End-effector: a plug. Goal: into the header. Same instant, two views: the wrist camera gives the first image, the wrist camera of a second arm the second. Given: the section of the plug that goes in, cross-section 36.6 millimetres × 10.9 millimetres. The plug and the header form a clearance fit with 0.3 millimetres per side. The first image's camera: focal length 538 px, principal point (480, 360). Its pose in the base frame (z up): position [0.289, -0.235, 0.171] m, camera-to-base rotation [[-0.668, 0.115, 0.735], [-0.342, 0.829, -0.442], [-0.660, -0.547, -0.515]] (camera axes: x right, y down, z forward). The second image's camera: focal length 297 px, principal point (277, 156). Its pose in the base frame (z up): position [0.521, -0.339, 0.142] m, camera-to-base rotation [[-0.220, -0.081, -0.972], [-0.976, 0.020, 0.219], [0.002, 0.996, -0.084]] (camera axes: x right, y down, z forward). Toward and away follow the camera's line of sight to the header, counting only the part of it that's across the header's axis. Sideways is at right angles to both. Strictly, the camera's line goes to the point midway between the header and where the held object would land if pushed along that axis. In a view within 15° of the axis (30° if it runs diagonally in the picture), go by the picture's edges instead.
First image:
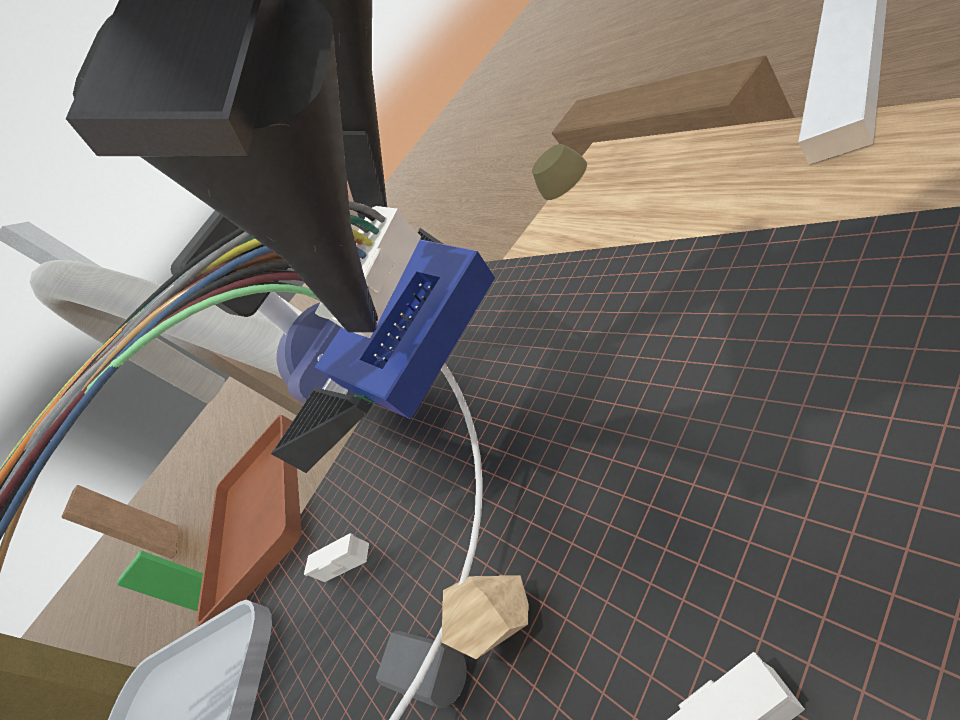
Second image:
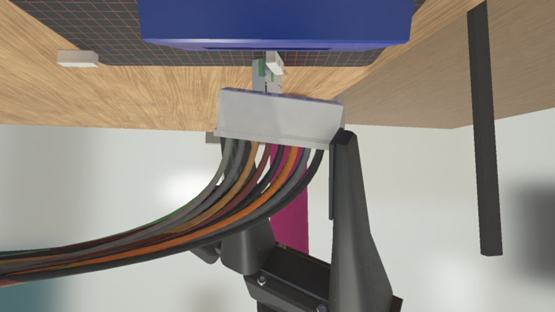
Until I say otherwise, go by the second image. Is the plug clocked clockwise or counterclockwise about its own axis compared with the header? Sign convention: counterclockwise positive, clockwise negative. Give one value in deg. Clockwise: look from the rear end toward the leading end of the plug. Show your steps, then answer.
Across its leading end, its midline runs from (223, 87) to (340, 102)
Matched to the header, that would run from (222, 87) to (340, 102)
So it's rolled about 2° counterclockwise
Final answer: 2

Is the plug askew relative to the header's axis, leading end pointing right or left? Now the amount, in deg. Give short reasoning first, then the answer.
Leading end at (281, 95)
10 mm back along its center line: (277, 126)
If it were straight, that would be at (281, 127)
The difference has a component of 3.8 px left
At about 3.13 px/mm, that's 3.8 / 3.13 = 1.2 mm
Its rear end leans asin(1.2 / 10) = 7° that way, so its leading end points right
Final answer: right, 7 degrees

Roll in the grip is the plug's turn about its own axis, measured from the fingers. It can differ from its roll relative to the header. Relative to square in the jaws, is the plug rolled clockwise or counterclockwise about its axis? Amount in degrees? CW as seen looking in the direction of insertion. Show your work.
Across its leading end, its midline runs from (223, 87) to (340, 102)
Square in the fingers, that would run from (234, 86) to (338, 105)
So it's rolled about 27° clockwise
Final answer: clockwise, 27 degrees

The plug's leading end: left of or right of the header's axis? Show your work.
Leading end at (281, 95), header at (267, 48)
Gap along the axis ≈ 13.6 mm
Pushed straight in, it lands at (282, 48)
Its miss has a component of 14.7 px right
Scale that way ≈ 3.37 px/mm
Offset = 14.7 / 3.37 = 4.4 mm
Final answer: right

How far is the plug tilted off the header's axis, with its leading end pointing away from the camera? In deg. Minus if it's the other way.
0

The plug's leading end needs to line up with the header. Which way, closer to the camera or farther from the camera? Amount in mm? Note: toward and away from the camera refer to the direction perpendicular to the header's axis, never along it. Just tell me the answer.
farther, 0.2 mm

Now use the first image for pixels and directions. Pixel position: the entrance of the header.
(400, 318)

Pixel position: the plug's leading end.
(384, 284)

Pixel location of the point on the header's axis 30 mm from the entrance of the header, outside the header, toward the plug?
(346, 263)

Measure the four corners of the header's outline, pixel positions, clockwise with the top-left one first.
(416, 271), (440, 277), (382, 369), (359, 359)

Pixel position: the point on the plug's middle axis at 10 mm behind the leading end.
(364, 267)

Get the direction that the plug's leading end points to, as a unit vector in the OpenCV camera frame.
[0.46, 0.37, 0.80]

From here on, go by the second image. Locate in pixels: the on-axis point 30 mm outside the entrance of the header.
(267, 146)

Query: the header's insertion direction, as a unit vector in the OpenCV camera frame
[0.01, -0.96, -0.29]

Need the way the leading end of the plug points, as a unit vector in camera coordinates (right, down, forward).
[0.13, -0.95, -0.28]

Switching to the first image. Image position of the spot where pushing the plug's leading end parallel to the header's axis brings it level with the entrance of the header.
(406, 307)
